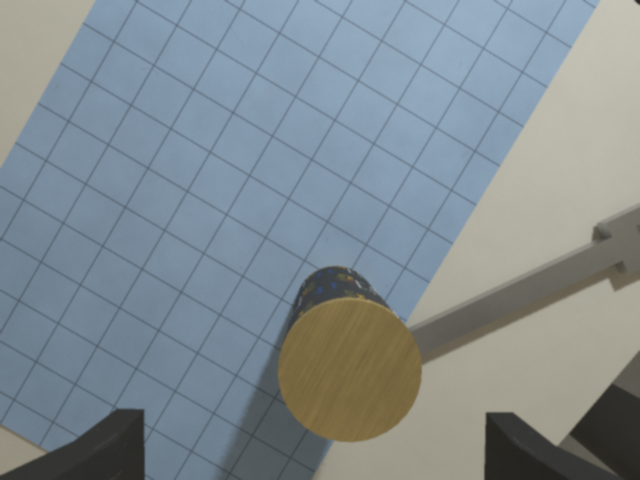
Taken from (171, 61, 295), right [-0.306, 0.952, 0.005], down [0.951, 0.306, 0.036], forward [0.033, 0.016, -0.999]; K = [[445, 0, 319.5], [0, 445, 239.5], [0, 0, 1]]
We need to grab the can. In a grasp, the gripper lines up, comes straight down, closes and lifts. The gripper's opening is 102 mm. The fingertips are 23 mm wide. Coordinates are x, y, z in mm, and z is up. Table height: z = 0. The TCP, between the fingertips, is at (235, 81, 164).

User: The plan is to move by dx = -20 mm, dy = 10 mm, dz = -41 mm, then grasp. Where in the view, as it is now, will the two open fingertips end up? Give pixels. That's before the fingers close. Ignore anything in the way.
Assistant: (224, 354) and (485, 356)

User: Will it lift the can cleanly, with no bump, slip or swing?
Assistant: Yes.

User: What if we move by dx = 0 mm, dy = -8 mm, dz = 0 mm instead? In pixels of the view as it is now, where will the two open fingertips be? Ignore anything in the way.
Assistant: (119, 438) and (459, 441)
